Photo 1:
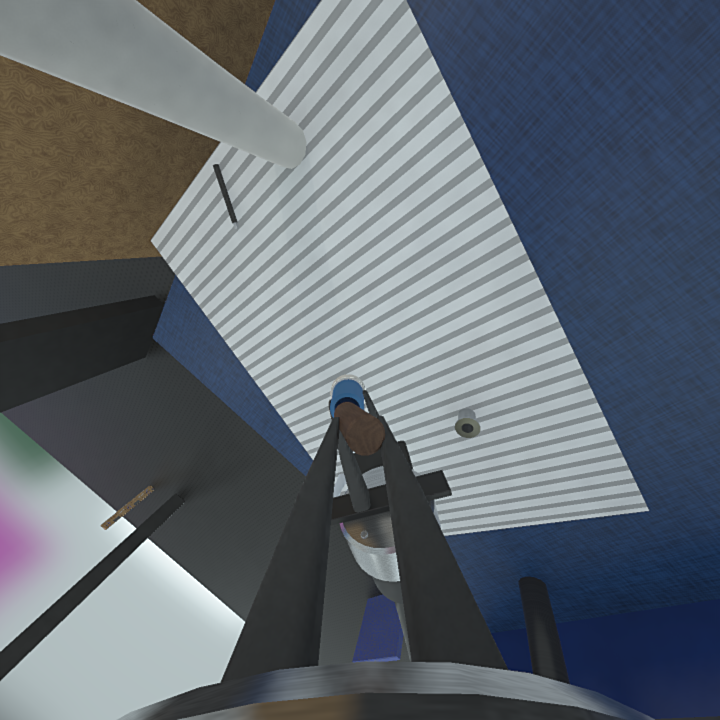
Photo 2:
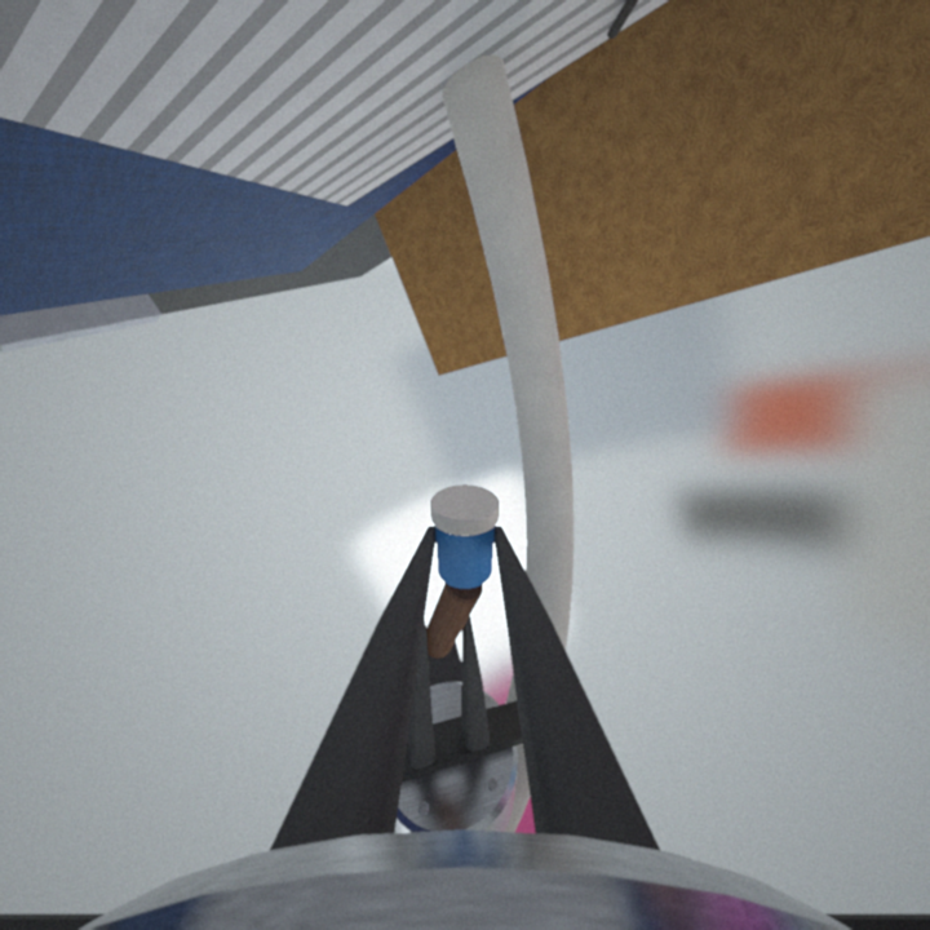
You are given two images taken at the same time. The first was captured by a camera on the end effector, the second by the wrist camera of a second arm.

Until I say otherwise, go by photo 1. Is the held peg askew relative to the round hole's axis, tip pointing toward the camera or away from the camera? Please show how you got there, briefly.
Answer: Tip at (346, 415)
50 mm back along its center line: (364, 433)
If it were straight, that would be at (343, 479)
The difference has a component of 40.6 px toward the camera
At about 2.38 px/mm, that's 40.6 / 2.38 = 17.1 mm
Its back end leans asin(17.1 / 50) = 20° that way, so its tip points away from the camera
Final answer: away
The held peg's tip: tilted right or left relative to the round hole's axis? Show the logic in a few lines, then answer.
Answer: Tip at (346, 415)
50 mm back along its center line: (364, 433)
If it were straight, that would be at (343, 479)
The difference has a component of 18.9 px right
At about 2.75 px/mm, that's 18.9 / 2.75 = 6.9 mm
Its back end leans asin(6.9 / 50) = 8° that way, so its tip points left
Final answer: left
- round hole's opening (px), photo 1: (347, 408)
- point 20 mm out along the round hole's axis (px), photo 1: (346, 427)
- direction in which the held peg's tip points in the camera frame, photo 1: [-0.18, 0.06, 0.98]
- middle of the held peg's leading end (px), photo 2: (465, 583)
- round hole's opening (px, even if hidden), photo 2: (464, 568)
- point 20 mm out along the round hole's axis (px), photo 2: (464, 609)
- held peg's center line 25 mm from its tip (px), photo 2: (450, 614)
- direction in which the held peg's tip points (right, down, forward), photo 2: [0.25, -0.72, -0.64]
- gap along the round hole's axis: 7.2 mm
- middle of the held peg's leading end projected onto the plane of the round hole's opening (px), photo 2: (465, 568)
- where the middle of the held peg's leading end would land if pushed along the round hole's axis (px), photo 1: (347, 409)
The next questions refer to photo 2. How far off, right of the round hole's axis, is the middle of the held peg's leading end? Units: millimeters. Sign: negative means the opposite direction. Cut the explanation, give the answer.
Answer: 0.1
